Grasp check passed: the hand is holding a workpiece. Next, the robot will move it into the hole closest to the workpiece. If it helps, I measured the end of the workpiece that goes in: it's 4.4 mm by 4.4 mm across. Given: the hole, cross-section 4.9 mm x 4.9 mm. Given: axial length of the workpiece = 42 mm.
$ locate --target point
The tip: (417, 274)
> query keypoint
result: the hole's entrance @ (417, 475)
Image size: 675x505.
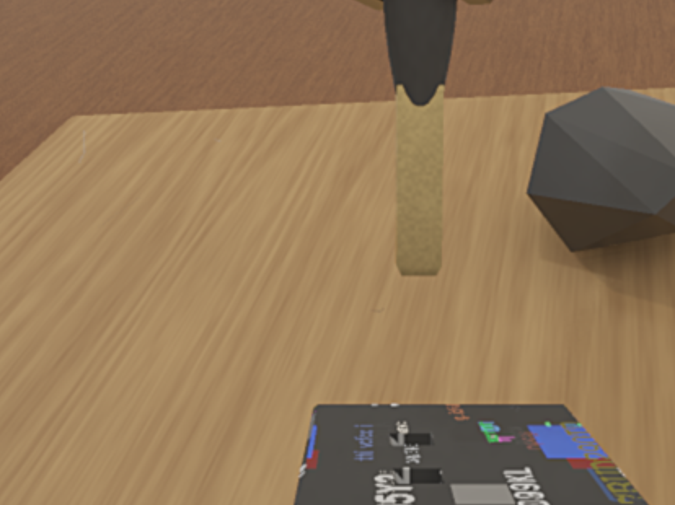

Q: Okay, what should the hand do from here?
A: It's lined up and straight, so push it straight in.
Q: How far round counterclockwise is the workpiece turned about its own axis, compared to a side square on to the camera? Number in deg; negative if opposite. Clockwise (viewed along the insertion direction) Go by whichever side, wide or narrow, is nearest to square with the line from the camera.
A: 3
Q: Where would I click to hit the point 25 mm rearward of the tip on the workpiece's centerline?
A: (419, 17)
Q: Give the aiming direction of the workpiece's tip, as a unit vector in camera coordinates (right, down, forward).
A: [0.00, 0.99, 0.12]
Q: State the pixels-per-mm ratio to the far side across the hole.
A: 3.2
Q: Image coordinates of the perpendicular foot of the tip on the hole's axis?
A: (419, 274)
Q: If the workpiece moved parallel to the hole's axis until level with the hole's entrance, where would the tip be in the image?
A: (416, 475)
